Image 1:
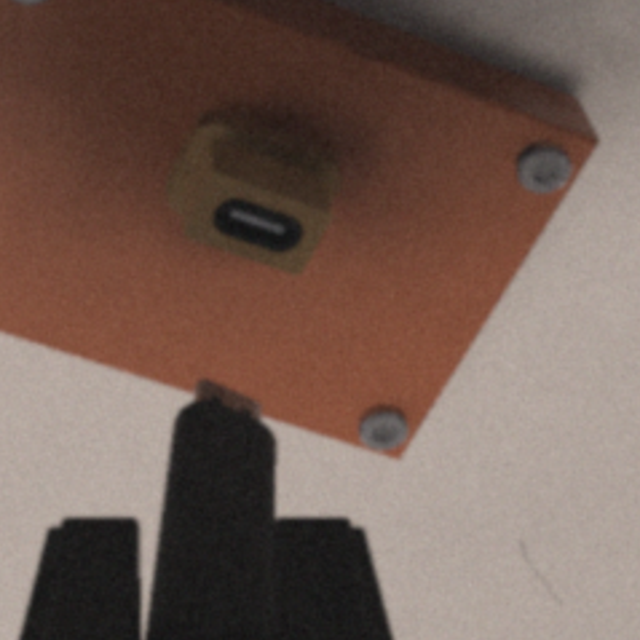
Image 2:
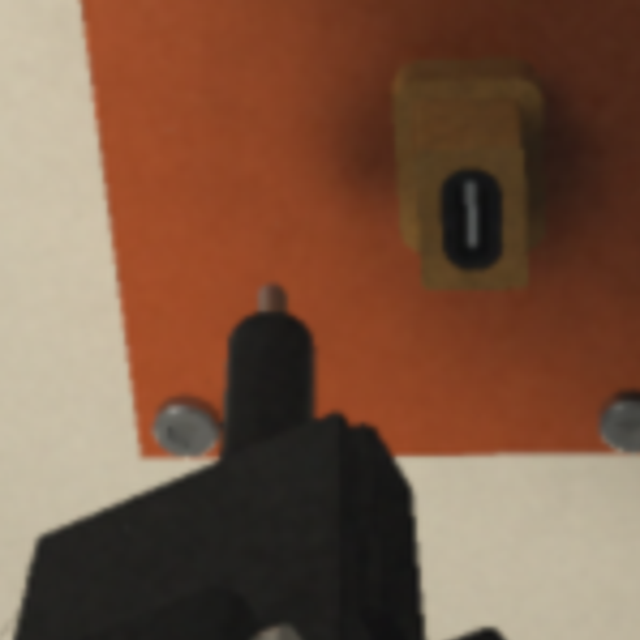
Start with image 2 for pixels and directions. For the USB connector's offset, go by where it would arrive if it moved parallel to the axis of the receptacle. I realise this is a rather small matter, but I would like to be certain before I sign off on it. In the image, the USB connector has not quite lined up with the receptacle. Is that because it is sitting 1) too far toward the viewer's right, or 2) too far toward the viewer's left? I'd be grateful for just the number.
2

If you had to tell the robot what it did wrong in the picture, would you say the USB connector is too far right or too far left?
I'd say it's too far left.

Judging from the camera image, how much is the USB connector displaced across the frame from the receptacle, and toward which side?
17.0 mm toward the left

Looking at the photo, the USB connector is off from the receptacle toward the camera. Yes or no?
No

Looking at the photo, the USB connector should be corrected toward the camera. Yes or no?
Yes

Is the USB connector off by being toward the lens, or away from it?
Away from the lens, 4.8 mm.

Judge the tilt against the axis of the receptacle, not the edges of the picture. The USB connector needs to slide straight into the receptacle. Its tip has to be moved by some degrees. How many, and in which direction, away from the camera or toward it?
7 degrees, toward the camera.

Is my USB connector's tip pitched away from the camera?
Yes.

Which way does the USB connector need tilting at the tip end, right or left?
Right

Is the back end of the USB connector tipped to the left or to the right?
right

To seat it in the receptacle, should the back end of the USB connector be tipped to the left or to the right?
left
